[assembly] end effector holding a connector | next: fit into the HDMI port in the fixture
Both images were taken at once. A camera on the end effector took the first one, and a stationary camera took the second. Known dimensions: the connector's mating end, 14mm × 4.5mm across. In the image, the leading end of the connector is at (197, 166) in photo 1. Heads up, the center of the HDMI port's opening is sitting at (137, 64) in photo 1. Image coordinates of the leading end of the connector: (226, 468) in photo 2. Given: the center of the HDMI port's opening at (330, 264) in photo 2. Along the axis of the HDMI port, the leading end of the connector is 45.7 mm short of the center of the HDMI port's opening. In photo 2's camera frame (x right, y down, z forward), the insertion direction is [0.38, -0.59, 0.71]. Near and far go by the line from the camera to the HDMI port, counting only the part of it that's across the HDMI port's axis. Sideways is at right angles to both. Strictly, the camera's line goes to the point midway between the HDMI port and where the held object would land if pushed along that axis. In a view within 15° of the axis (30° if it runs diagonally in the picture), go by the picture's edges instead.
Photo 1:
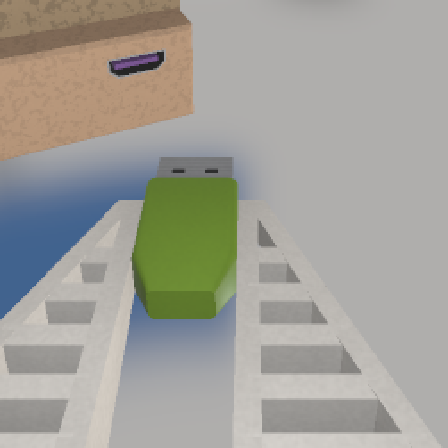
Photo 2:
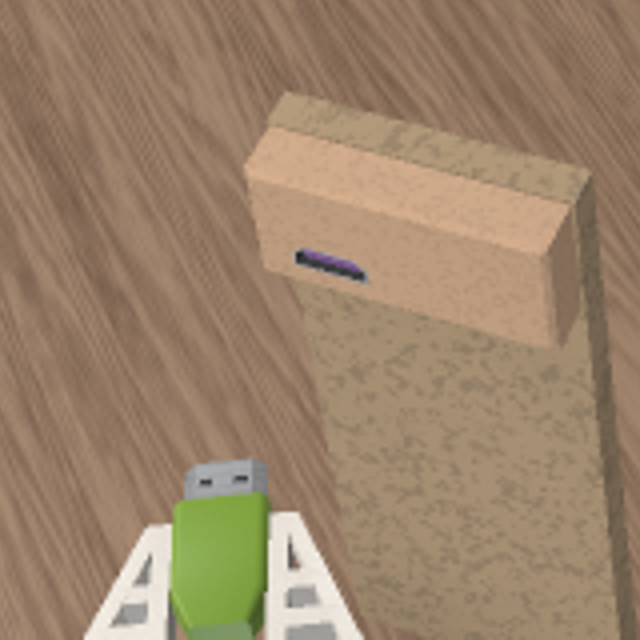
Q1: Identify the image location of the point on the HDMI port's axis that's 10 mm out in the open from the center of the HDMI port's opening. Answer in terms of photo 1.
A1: (149, 83)
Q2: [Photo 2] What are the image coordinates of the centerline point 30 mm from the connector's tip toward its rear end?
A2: (221, 619)
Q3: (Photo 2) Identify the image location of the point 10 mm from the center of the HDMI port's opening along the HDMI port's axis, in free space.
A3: (305, 305)
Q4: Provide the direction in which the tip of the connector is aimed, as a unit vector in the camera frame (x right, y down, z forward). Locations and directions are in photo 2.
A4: [-0.06, -0.63, 0.78]
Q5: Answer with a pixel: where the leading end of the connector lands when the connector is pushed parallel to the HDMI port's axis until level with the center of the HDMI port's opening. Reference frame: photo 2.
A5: (341, 274)
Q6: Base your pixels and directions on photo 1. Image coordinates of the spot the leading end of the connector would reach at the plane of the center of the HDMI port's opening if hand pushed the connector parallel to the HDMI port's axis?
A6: (128, 59)
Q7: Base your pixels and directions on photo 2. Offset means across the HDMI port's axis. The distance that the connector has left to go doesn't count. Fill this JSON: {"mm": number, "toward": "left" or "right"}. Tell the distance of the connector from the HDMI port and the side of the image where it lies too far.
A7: {"mm": 2.7, "toward": "right"}
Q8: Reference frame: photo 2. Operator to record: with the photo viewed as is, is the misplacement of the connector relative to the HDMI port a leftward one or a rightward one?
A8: Rightward
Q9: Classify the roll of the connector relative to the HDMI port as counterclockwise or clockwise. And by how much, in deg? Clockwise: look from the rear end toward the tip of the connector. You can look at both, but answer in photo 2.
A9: counterclockwise, 1.1°
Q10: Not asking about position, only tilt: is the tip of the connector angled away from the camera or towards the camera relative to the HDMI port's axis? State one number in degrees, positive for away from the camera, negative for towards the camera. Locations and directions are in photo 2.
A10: 11.3
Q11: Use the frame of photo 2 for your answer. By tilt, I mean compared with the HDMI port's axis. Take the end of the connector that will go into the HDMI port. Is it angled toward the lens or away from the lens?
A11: Away from the lens
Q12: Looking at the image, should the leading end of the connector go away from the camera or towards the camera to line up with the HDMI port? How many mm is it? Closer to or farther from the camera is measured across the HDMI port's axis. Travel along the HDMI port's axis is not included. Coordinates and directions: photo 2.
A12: towards, 0.7 mm
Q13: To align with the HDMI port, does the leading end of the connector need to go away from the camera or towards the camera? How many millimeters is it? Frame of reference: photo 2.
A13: towards, 0.7 mm
